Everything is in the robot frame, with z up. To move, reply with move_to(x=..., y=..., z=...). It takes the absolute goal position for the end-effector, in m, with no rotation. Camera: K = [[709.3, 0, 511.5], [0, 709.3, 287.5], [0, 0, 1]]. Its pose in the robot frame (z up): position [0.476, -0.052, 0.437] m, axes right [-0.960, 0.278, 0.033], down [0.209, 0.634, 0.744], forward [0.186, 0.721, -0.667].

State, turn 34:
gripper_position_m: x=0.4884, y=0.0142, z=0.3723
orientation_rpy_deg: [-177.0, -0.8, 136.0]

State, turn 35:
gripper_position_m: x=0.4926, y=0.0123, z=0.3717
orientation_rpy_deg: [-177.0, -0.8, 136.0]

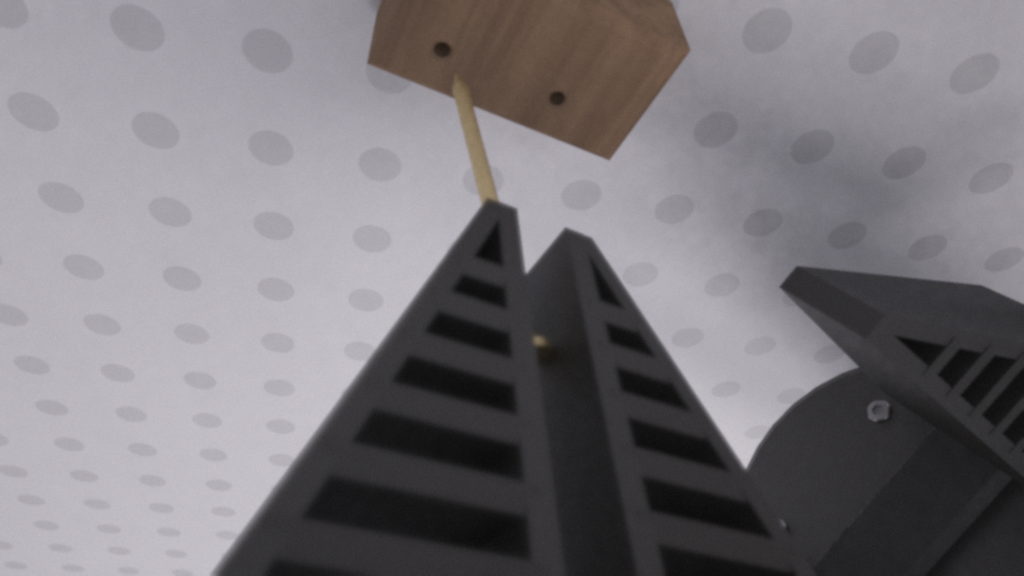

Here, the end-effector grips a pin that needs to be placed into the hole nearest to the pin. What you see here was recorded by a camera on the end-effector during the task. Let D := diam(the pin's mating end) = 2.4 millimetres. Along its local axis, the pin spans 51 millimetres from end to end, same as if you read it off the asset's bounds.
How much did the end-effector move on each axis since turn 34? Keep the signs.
x=0.0042, y=-0.0019, z=-0.0006
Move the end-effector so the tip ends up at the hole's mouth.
move_to(x=0.4953, y=0.0125, z=0.3631)
